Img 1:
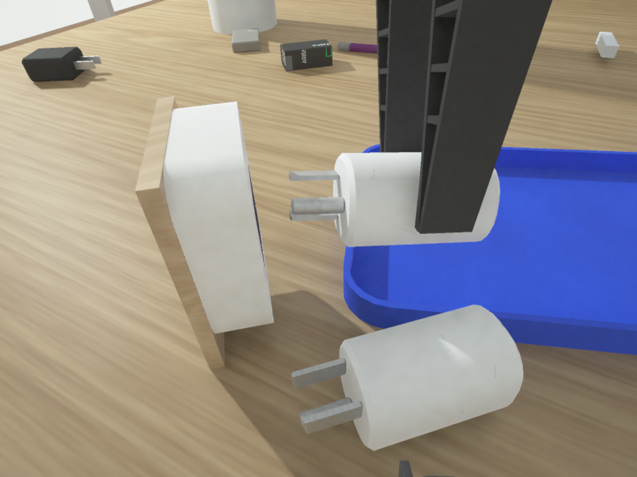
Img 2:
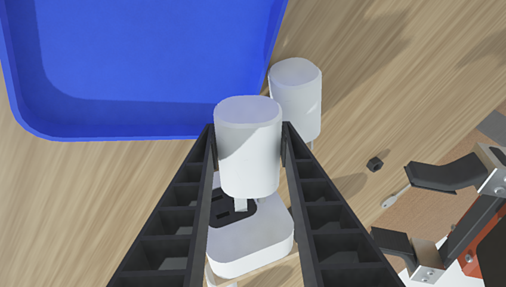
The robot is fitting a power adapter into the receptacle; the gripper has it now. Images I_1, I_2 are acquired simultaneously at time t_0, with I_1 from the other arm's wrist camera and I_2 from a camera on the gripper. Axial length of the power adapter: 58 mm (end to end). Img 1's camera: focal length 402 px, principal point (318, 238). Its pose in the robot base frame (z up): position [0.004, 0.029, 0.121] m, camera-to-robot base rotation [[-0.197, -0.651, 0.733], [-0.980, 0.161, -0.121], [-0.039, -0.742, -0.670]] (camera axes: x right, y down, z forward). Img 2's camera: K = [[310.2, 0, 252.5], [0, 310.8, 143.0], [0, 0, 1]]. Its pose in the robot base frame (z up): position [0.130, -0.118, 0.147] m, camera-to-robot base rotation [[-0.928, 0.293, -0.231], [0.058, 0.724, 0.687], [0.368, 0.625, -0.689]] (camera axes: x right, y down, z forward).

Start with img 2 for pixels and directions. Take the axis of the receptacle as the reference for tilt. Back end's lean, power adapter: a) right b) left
a
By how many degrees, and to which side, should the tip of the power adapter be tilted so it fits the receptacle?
3° to the right
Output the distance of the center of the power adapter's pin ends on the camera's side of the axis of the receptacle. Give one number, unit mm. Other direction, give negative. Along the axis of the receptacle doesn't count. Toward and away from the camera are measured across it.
9.4
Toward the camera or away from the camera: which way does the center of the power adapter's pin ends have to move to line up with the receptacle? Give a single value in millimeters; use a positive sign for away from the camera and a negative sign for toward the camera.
9.4
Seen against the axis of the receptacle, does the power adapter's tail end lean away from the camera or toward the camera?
away
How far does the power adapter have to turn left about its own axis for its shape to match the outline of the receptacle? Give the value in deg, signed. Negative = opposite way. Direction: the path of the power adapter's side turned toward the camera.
-20
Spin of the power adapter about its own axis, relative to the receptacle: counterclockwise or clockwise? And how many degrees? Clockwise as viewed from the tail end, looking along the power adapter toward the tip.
20° clockwise
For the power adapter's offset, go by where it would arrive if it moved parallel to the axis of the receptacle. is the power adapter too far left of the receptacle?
no
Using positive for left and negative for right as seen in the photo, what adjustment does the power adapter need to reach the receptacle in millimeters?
+12.7 mm
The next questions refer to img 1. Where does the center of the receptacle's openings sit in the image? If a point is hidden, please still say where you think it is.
(256, 216)
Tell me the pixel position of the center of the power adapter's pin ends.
(290, 200)
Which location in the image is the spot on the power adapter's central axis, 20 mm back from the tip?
(356, 199)
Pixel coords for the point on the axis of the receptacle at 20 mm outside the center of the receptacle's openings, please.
(315, 207)
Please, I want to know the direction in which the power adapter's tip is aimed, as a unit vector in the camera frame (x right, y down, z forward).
[-0.99, 0.04, -0.12]
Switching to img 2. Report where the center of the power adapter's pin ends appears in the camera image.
(250, 201)
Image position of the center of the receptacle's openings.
(228, 203)
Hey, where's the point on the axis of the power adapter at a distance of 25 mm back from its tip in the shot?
(249, 166)
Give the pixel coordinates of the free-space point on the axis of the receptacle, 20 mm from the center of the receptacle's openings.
(223, 181)
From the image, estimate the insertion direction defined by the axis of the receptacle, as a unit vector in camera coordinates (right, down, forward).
[0.06, 0.72, 0.69]
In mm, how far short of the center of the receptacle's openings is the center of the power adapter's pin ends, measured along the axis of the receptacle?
11.0 mm
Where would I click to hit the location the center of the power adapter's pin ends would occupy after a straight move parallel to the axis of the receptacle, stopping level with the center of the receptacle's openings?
(251, 212)
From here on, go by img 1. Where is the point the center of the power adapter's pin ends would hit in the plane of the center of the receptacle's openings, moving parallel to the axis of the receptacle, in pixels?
(253, 206)
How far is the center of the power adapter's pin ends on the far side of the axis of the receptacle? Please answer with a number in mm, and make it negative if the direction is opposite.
-15.5
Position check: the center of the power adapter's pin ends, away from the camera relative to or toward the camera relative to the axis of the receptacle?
toward
